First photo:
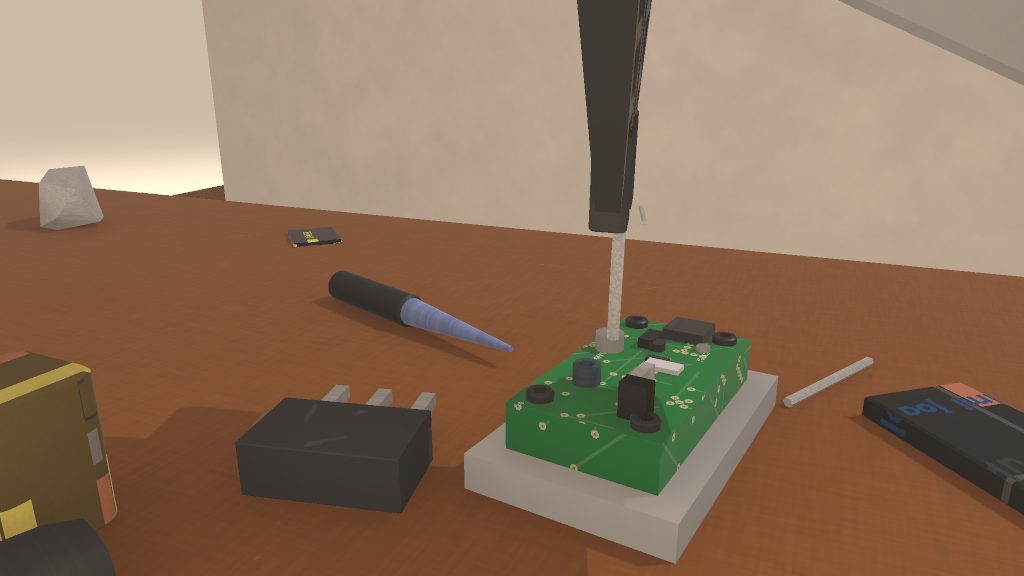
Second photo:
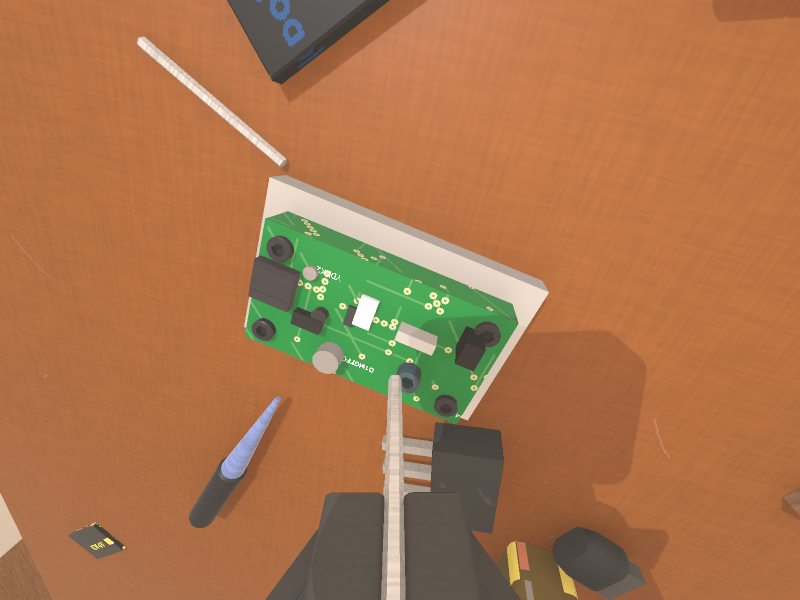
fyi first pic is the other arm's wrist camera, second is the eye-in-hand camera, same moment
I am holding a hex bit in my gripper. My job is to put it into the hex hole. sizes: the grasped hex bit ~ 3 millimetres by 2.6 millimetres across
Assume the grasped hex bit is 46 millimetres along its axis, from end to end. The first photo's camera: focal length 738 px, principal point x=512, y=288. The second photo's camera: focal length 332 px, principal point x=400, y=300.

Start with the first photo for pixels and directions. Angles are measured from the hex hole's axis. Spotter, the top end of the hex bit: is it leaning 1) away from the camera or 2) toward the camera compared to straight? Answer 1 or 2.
2
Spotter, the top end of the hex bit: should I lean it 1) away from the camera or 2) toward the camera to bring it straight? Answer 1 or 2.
1
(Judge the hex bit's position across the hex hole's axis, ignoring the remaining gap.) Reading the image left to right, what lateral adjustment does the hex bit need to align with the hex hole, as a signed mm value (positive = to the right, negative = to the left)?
-5.6 mm
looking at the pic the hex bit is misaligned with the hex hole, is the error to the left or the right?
to the right
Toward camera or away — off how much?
1.5 mm away from the camera.
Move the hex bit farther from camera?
No
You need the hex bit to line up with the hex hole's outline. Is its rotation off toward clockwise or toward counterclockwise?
It's off toward counterclockwise.
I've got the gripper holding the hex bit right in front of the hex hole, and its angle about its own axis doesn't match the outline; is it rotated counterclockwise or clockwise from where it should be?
It's rotated 20° counterclockwise from where it should be.
